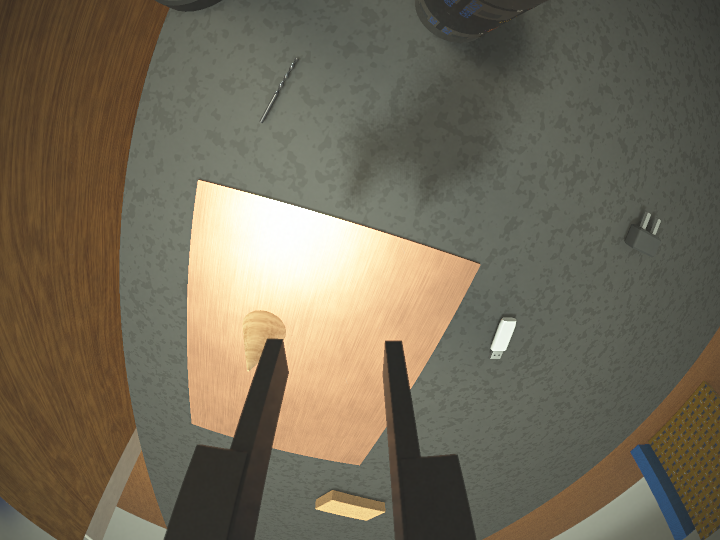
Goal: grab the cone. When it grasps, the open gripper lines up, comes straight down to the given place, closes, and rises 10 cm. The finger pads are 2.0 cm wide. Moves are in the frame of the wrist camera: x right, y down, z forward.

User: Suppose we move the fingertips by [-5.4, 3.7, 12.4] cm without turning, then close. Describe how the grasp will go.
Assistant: A finger hits the cone on the way in.
